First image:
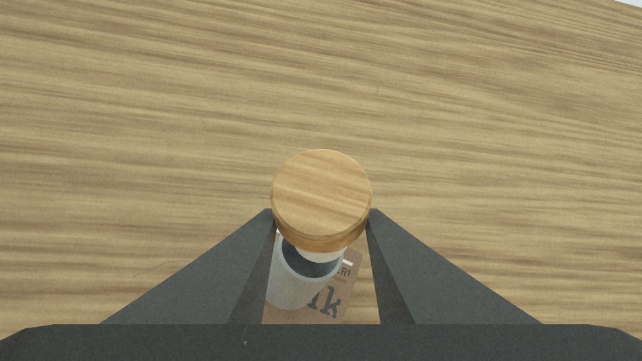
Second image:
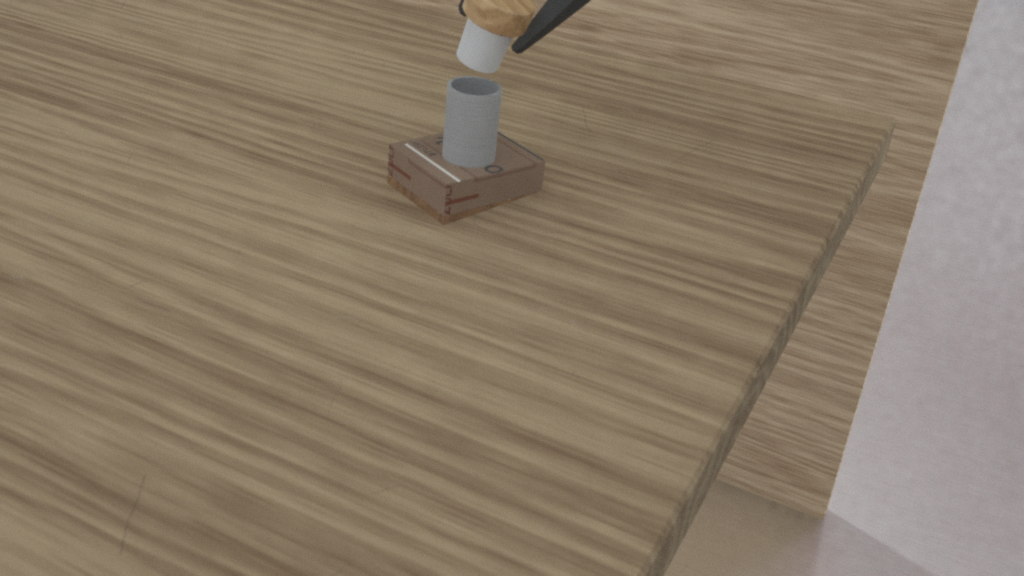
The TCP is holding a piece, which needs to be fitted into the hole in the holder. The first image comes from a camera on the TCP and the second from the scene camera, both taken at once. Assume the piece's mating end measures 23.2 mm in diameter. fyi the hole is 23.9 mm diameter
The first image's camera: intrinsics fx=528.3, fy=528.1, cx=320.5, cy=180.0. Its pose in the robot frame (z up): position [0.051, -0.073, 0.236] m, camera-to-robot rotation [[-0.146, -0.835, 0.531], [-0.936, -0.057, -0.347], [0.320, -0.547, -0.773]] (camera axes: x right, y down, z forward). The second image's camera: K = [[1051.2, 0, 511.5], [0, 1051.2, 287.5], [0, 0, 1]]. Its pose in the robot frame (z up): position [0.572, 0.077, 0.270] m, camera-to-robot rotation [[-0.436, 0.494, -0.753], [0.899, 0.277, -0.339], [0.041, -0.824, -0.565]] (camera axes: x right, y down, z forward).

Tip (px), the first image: (321, 235)
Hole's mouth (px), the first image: (311, 249)
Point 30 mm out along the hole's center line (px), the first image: (335, 216)
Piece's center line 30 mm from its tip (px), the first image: (321, 200)
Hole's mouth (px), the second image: (474, 86)
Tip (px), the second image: (477, 60)
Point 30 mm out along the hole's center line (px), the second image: (480, 26)
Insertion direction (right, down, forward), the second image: [-0.10, 0.85, 0.52]
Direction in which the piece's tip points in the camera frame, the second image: [-0.37, 0.72, 0.59]
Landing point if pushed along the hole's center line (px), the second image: (474, 86)
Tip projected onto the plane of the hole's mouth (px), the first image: (311, 249)

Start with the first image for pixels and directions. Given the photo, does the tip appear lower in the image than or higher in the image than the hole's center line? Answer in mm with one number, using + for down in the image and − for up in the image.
0.0

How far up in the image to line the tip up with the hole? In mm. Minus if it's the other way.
0.0

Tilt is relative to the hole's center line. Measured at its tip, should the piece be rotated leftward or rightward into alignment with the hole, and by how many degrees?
Leftward, 17°

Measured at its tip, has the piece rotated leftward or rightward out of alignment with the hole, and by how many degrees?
Rightward, 17°
